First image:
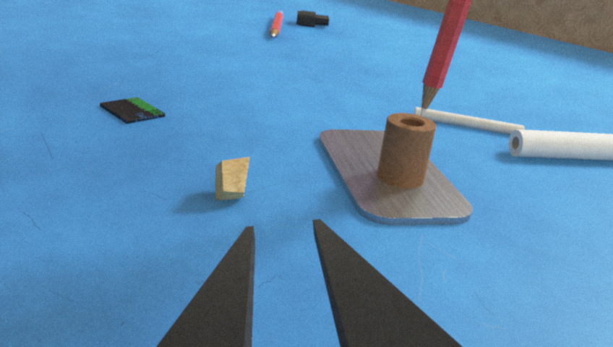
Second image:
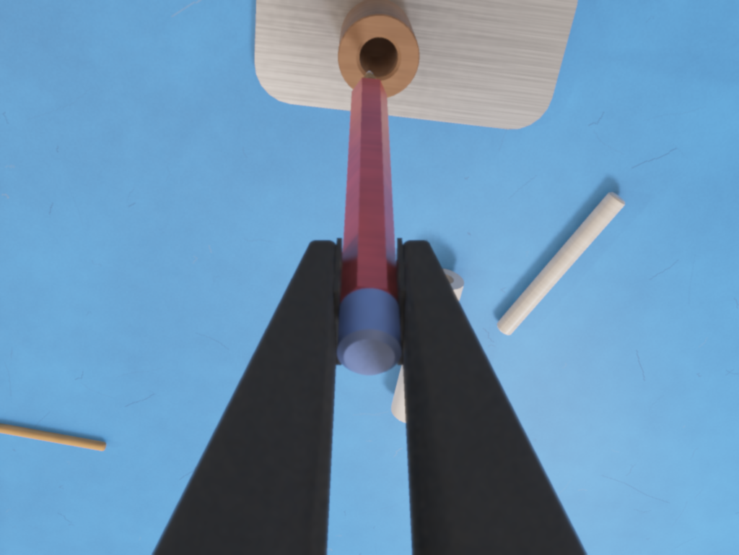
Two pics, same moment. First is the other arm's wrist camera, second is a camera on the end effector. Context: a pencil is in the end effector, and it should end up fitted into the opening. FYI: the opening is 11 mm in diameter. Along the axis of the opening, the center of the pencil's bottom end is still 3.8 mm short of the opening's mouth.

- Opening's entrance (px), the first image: (411, 121)
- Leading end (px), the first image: (421, 115)
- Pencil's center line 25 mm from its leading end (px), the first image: (439, 63)
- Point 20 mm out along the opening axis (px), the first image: (420, 80)
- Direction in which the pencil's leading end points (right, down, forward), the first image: [-0.23, 0.89, 0.40]
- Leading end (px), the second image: (369, 72)
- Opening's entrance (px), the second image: (378, 58)
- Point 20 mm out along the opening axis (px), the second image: (380, 75)
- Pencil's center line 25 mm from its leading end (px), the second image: (369, 109)
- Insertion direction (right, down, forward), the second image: [-0.01, -0.52, 0.86]
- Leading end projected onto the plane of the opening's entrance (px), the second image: (369, 69)
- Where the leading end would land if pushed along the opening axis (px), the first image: (420, 123)

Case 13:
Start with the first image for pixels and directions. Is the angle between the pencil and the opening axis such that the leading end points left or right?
Left

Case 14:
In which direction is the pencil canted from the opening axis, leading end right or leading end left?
Left

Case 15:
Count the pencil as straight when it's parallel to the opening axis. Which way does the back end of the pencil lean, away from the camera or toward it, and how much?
Away from the camera, 3 degrees.

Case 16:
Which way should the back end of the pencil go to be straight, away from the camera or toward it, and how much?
Toward the camera, 3 degrees.

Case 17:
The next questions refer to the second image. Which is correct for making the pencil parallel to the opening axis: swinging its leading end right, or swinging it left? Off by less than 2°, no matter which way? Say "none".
none
